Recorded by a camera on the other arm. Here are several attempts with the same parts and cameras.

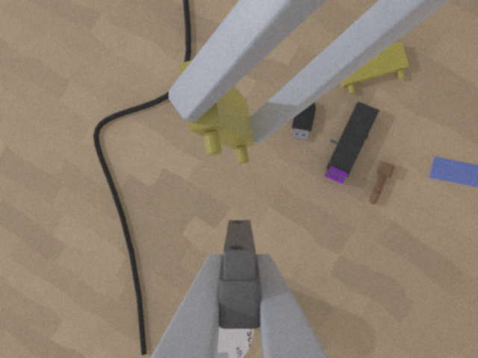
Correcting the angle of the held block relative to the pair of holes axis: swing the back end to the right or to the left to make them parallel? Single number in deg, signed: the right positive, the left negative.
9.4
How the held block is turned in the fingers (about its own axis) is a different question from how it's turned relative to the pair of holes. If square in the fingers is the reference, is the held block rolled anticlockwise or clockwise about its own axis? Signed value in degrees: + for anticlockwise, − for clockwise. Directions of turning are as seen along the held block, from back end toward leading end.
8.3
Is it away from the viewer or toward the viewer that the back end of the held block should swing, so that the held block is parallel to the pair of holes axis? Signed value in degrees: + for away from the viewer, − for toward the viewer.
-6.9
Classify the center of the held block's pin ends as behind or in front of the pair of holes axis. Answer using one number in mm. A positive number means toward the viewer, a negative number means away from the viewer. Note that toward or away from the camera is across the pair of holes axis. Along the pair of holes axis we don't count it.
-3
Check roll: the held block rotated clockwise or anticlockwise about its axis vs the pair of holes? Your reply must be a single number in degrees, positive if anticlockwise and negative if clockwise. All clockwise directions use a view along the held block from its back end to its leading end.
-12.7
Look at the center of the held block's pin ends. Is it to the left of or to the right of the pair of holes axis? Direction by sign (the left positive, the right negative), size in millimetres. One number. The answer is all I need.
3
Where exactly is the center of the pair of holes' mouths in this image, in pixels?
(239, 232)
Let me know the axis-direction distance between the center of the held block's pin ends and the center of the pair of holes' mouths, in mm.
28

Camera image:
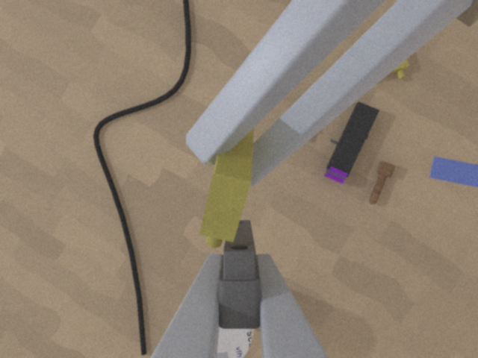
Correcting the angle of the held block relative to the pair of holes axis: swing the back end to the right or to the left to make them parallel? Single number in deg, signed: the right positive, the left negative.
-12.2
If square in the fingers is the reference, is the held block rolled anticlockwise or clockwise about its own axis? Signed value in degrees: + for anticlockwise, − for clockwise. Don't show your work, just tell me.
30.8
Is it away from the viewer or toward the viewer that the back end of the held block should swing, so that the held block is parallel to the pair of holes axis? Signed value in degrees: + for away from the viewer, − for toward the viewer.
30.8
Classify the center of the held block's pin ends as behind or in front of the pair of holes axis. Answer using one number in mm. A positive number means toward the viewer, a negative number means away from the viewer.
3
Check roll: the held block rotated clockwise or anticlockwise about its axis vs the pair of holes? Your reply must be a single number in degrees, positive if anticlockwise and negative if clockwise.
-0.1
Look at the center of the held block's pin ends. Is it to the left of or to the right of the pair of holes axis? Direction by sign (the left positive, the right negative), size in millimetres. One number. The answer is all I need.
7
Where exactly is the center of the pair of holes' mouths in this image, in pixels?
(239, 232)
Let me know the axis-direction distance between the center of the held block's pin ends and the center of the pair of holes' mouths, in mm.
12

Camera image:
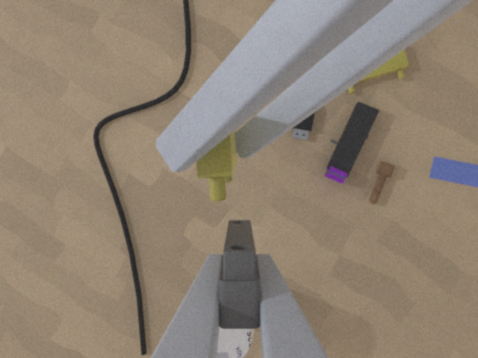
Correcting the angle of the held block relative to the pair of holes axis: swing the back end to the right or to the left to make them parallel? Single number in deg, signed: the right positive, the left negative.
3.5
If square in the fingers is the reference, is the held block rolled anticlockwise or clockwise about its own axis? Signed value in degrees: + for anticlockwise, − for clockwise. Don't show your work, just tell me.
23.0
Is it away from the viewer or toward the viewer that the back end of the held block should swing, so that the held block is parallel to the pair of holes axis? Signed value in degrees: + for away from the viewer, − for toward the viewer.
3.2
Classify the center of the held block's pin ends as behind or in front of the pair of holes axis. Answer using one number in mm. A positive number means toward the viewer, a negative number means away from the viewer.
2
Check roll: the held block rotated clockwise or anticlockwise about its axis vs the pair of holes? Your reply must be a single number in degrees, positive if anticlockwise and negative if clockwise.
-1.3
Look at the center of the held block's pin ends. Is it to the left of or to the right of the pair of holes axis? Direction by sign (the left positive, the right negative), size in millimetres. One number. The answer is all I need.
6
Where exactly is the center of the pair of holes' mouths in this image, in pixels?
(239, 232)
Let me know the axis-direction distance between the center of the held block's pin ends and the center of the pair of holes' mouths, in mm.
17

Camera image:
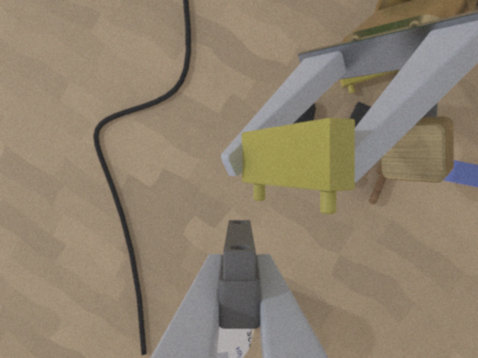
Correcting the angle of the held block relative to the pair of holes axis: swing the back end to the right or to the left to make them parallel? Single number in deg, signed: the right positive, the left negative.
0.7
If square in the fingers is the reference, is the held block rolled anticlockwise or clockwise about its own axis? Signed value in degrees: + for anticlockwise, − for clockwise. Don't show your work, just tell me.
-19.0
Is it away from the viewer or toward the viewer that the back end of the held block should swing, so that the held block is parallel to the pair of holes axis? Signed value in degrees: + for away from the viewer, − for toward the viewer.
-0.4
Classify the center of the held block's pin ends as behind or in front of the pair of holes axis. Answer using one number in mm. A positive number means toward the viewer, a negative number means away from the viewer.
-2
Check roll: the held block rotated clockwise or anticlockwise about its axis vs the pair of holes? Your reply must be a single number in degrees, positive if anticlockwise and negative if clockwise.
27.3
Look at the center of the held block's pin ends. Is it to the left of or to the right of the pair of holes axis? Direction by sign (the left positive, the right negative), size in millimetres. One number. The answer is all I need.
-19
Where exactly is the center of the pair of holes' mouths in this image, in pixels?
(239, 232)
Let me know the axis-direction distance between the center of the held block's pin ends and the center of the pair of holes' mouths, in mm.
10

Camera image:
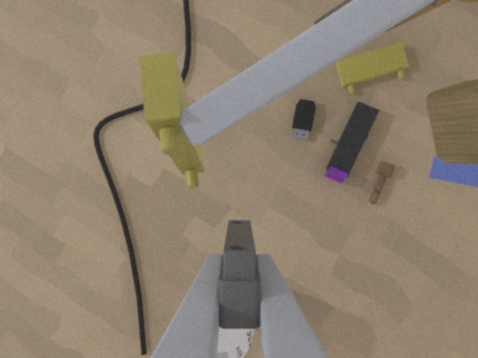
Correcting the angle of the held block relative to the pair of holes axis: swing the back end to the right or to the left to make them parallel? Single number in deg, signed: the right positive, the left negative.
7.3
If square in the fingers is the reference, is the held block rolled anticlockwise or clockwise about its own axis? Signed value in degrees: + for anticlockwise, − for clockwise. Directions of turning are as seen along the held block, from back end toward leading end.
-18.2
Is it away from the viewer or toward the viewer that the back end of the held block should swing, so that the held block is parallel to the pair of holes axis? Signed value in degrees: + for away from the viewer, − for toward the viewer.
-19.4
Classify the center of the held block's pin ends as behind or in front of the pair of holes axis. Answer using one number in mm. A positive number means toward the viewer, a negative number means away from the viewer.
6
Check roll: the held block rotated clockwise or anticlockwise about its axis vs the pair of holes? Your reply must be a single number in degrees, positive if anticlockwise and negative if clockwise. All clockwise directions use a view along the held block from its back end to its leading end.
-0.2
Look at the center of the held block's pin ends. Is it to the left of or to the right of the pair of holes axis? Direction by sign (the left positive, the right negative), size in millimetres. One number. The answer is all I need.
21
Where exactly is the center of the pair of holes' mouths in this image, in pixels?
(239, 232)
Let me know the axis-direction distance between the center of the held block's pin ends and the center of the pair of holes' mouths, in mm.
23

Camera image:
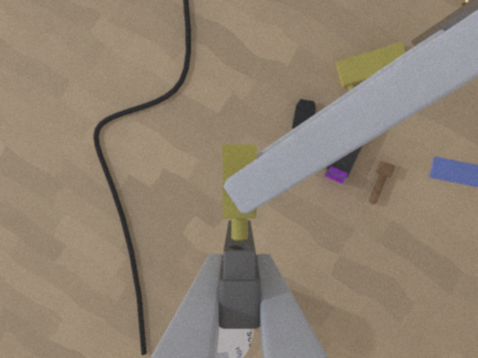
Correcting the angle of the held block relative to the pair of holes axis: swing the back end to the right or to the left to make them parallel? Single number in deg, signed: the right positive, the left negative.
0.0
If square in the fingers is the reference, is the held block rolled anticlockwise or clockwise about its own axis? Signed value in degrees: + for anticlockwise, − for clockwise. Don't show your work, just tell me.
0.0
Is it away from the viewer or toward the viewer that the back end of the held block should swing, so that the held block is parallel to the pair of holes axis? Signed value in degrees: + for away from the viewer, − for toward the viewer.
0.0
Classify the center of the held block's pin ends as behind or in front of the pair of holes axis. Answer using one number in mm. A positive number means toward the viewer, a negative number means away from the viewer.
0
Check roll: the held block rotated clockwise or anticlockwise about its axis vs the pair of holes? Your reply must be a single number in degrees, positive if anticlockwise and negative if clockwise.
0.0
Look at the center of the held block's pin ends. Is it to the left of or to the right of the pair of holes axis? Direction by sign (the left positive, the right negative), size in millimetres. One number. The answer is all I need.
0
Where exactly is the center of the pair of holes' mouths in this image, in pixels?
(239, 232)
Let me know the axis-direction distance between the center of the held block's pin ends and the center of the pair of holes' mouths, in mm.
2

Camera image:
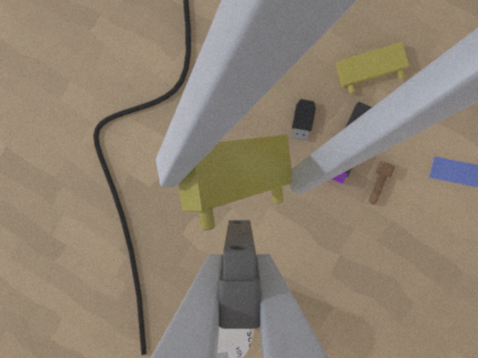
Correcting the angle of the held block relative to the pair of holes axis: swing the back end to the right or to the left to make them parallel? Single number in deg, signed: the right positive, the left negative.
7.7
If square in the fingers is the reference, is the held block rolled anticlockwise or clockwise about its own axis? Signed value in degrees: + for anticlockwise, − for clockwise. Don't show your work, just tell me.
10.8
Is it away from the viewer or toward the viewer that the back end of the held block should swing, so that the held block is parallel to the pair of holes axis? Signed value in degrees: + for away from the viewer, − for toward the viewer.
2.0
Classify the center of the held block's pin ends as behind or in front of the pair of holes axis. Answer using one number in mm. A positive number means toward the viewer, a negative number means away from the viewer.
-8
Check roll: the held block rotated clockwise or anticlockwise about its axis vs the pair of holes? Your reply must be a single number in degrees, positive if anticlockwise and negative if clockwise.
-41.0
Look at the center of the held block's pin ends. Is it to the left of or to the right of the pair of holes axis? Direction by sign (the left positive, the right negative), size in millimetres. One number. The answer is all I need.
-3
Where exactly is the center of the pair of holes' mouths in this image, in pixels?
(239, 232)
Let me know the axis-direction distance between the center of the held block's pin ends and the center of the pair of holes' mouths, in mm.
6
